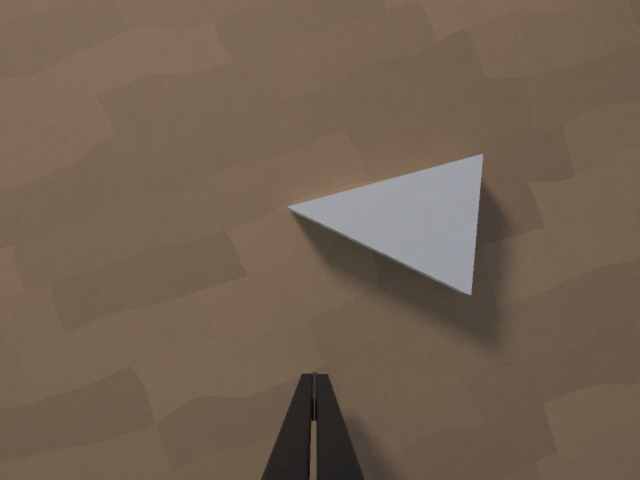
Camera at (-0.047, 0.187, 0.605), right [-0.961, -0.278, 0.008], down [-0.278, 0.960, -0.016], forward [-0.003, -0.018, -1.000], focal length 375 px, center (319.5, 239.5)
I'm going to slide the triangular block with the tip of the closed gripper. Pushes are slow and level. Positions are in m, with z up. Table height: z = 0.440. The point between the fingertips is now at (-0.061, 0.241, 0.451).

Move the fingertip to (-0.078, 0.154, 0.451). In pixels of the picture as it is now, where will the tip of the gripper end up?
(412, 189)

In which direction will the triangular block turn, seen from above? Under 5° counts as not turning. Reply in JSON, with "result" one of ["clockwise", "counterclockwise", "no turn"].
{"result": "clockwise"}
